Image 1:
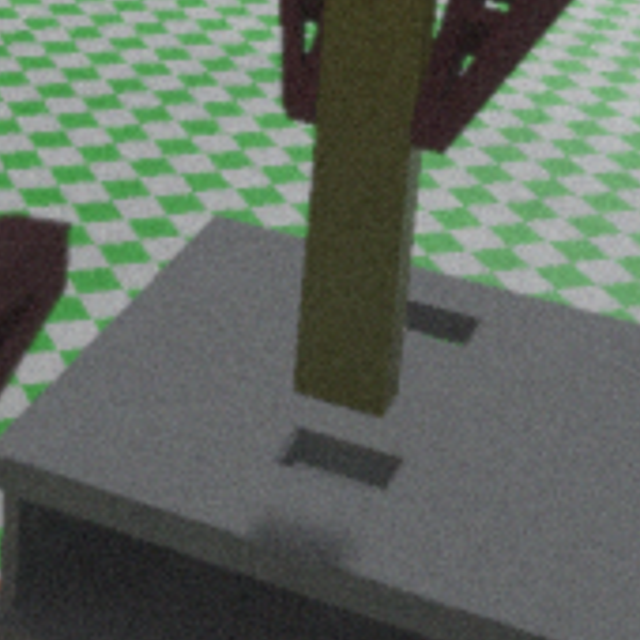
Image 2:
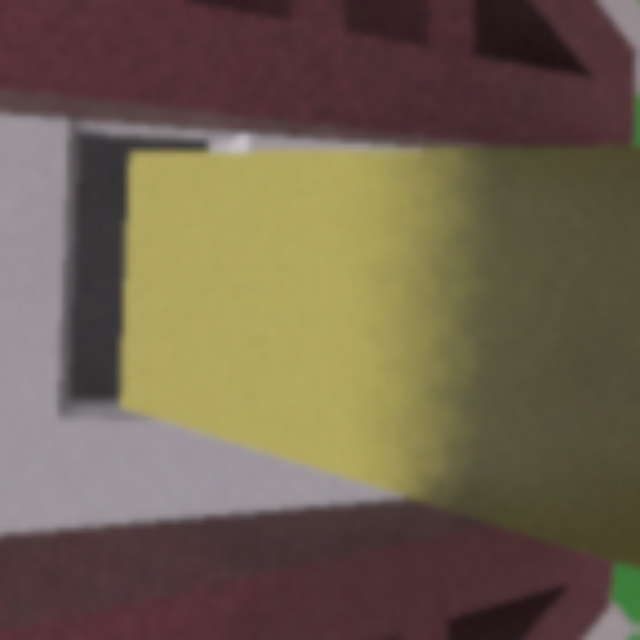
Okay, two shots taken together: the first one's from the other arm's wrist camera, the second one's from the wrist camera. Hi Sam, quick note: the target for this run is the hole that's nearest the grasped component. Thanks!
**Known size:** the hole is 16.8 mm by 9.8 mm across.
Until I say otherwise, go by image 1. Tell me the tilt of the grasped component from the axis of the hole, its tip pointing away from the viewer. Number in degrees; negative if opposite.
0.0
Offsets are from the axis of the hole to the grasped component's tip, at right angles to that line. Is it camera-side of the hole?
No.
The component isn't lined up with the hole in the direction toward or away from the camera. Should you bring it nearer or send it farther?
Nearer
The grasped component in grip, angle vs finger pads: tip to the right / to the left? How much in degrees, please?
Right, 0.1 degrees
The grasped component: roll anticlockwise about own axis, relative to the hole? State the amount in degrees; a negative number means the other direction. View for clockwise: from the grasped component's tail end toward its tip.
0.0
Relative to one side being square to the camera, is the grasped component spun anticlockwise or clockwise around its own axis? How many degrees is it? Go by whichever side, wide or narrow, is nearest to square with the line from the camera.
Clockwise, 15.3 degrees
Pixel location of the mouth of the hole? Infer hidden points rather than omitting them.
(339, 460)
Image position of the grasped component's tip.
(344, 396)
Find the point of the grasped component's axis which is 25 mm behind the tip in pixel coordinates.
(358, 251)
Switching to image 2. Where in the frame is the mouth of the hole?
(154, 271)
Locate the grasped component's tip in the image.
(186, 282)
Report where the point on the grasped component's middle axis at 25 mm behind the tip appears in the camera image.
(320, 301)
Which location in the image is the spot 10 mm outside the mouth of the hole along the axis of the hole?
(198, 277)
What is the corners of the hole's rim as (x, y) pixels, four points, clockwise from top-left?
(81, 131), (235, 140), (224, 407), (71, 405)
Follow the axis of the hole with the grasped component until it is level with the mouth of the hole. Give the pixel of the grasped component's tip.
(139, 275)
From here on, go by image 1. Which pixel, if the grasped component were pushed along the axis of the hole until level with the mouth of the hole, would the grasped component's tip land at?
(339, 456)
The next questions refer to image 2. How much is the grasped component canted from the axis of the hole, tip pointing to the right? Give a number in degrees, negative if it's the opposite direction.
0.0
